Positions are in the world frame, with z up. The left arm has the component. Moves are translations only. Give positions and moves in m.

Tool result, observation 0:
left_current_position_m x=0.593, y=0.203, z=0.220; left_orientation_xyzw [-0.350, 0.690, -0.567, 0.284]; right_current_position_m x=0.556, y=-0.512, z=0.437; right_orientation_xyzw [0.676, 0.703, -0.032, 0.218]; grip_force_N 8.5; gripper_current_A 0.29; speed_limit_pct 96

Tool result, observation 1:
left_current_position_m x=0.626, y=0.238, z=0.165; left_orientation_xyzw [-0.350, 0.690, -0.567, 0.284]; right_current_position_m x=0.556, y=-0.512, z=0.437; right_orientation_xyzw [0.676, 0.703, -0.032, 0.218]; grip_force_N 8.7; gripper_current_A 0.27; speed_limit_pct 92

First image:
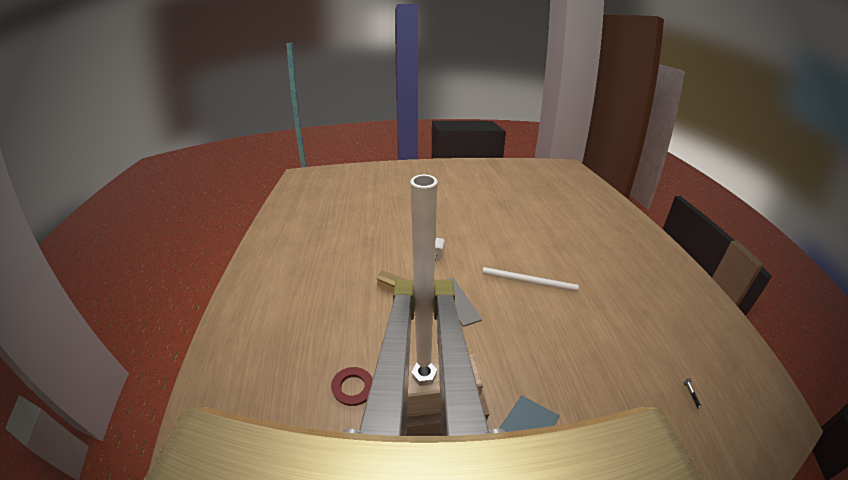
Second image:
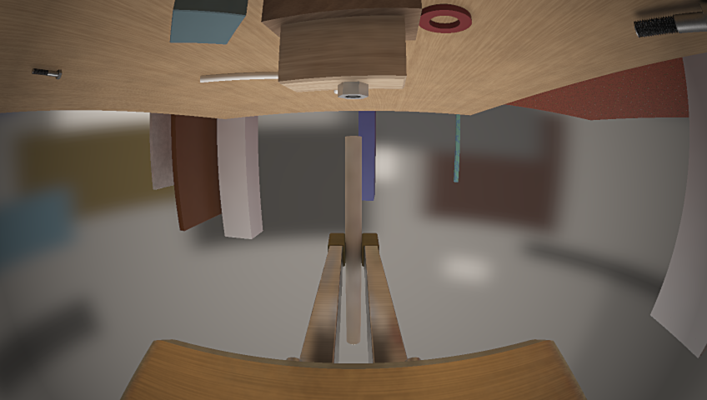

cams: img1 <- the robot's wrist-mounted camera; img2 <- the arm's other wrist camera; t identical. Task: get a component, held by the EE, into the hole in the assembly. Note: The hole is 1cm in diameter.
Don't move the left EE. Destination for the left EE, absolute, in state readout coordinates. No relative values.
x=0.626, y=0.238, z=0.165
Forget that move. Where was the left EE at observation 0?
x=0.593, y=0.203, z=0.220
